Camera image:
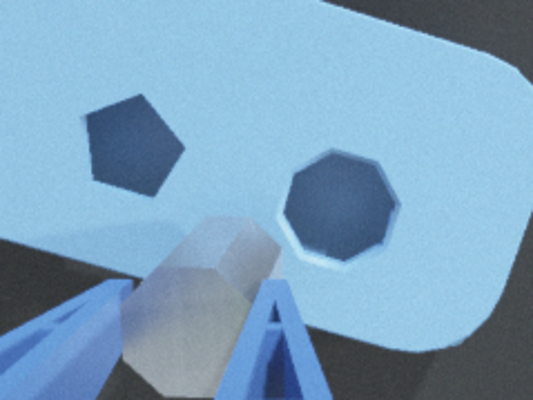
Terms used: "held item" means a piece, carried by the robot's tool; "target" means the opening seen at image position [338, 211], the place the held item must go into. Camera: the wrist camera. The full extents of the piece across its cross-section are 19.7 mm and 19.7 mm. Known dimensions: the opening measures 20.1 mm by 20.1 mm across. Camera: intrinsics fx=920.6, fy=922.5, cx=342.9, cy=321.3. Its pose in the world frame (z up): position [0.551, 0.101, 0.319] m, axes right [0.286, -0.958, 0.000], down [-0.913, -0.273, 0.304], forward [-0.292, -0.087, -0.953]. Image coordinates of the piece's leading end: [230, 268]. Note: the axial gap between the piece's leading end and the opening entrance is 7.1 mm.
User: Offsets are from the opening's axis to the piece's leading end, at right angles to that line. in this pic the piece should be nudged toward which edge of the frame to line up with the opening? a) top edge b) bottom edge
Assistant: a
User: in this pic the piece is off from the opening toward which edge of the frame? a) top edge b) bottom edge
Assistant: b
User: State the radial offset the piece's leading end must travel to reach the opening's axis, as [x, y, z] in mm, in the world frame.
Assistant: [14.7, -16.4, 0.0]
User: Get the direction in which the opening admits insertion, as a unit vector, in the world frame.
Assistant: [0.00, 0.00, -1.00]
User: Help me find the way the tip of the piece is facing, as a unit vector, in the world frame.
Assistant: [0.00, -0.04, -1.00]
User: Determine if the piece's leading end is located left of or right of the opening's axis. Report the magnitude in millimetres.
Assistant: 20 mm left
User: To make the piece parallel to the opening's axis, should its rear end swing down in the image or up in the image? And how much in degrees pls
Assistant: 0 deg
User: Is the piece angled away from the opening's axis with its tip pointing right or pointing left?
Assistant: right
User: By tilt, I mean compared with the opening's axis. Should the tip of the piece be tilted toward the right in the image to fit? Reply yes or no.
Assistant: no
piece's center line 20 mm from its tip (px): [211, 298]
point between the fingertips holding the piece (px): [199, 303]
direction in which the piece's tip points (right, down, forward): [0.04, -0.30, 0.95]
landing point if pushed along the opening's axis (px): [234, 259]
